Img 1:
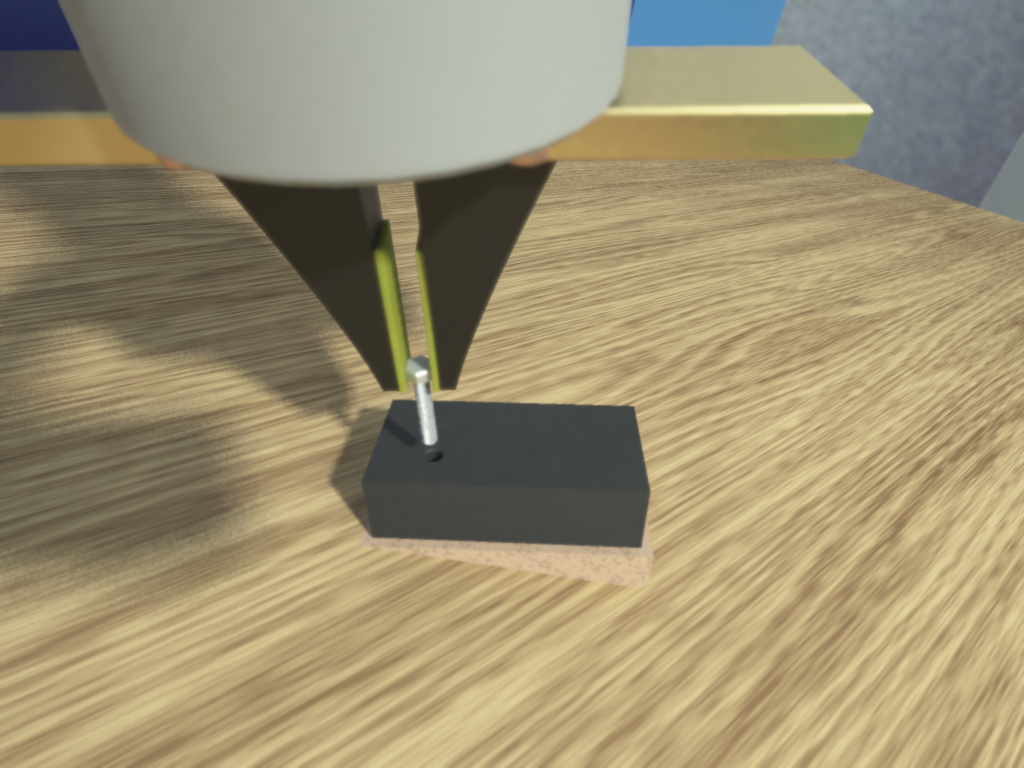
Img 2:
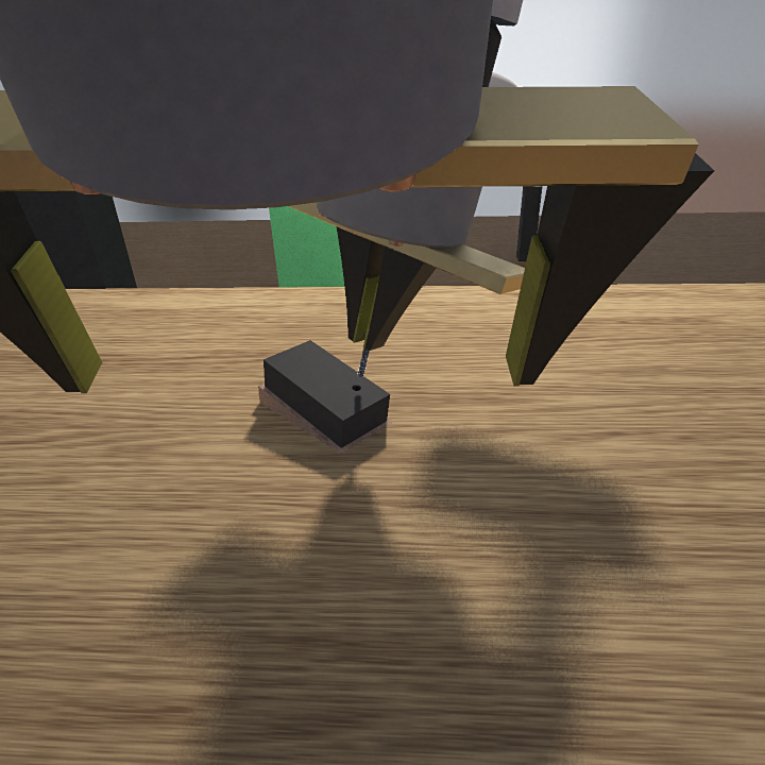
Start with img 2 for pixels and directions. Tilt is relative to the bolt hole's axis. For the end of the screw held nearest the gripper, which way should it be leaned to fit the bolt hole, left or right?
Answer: left

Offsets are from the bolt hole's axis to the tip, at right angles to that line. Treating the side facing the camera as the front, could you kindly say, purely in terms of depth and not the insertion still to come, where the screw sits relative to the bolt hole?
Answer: Behind it

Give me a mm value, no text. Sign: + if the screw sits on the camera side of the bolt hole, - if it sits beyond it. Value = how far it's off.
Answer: -1.5

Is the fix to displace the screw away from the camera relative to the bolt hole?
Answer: No

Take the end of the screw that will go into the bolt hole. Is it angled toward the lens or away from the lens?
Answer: Toward the lens

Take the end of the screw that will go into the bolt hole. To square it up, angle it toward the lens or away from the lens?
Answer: Away from the lens

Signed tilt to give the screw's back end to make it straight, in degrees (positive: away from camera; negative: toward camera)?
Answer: -9°

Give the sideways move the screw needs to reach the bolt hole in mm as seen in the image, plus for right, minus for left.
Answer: -1.4 mm
